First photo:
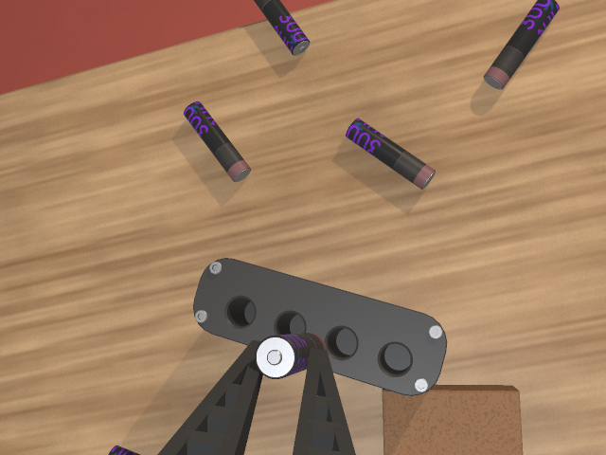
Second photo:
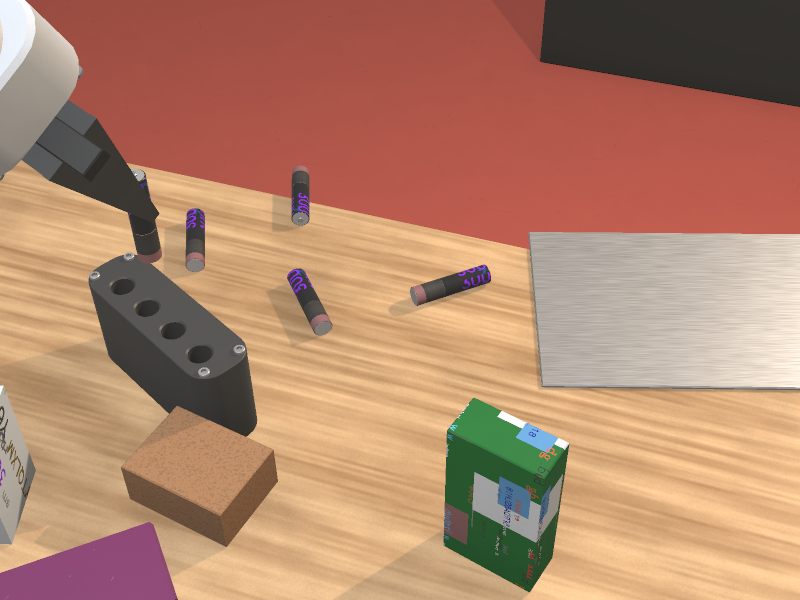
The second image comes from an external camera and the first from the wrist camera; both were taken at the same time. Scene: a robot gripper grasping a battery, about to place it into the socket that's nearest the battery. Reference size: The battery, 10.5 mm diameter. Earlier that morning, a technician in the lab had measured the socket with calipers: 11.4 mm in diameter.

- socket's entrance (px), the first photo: (341, 343)
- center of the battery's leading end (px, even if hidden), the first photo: (309, 349)
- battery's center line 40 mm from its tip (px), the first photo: (279, 356)
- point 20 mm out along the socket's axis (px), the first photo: (333, 344)
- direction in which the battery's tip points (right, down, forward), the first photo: [0.20, 0.13, 0.97]
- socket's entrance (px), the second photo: (172, 329)
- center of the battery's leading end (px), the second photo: (150, 256)
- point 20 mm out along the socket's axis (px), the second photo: (166, 298)
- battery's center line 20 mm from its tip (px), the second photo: (142, 220)
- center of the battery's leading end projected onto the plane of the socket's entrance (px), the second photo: (166, 327)
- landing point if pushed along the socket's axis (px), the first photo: (332, 344)
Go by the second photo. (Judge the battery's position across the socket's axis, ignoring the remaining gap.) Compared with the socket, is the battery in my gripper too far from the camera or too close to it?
It's too far from the camera.
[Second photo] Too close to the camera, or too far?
Too far.
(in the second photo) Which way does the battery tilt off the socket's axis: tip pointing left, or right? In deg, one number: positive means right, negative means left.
0
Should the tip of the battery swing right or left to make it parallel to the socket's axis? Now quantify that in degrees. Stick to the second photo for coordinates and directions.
0°
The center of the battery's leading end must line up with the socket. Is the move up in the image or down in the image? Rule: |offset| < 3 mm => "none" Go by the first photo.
none
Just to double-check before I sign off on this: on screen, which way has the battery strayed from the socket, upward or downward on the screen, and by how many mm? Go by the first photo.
Downward, 0.6 mm
